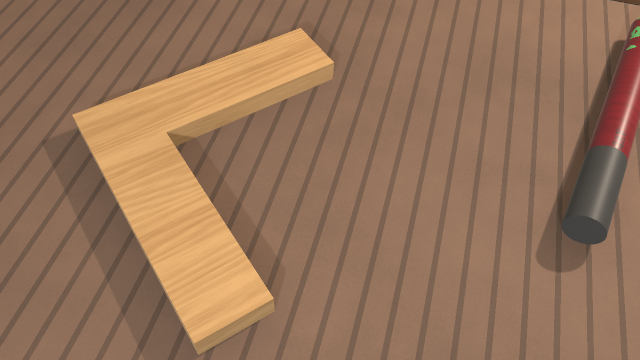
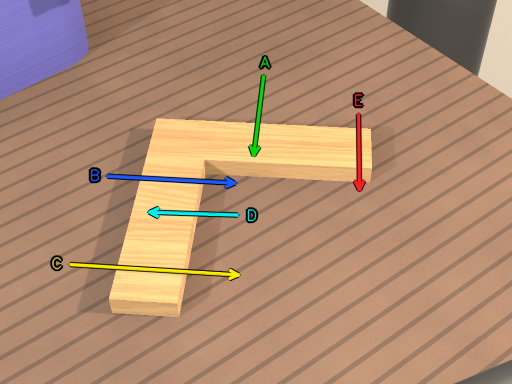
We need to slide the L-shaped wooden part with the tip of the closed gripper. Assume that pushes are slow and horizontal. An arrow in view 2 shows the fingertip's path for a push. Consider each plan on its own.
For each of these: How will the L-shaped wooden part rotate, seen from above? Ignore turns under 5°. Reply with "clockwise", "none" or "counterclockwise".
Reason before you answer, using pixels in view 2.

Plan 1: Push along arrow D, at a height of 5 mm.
Center of mass: (219, 183)
Path: (237, 215) to (149, 212)
Looking along the push, its line passes 21 mm left of the center of mass.
Pushing on the left turns it clockwise.
Answer: clockwise

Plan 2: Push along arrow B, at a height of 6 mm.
Center of mass: (219, 183)
Path: (108, 176) to (234, 183)
The line of the push goes through the center of mass.
That leaves almost no lever to turn it.
Answer: none
